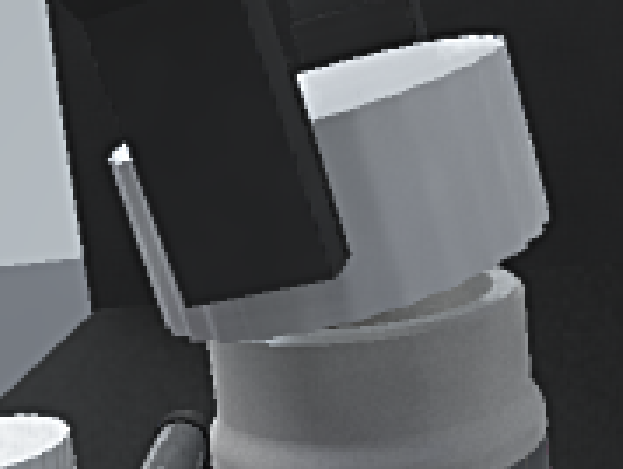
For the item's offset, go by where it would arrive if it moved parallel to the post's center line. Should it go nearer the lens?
No

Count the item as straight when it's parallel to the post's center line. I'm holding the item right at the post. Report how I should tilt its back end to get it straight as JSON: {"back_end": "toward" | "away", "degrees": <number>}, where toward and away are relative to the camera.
{"back_end": "away", "degrees": 3.6}

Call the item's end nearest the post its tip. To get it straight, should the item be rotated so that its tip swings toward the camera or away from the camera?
Toward the camera

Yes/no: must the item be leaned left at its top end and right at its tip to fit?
no

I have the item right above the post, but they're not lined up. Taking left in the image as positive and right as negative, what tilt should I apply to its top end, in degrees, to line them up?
-9.9°

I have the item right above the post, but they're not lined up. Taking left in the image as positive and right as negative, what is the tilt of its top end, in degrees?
9.9°
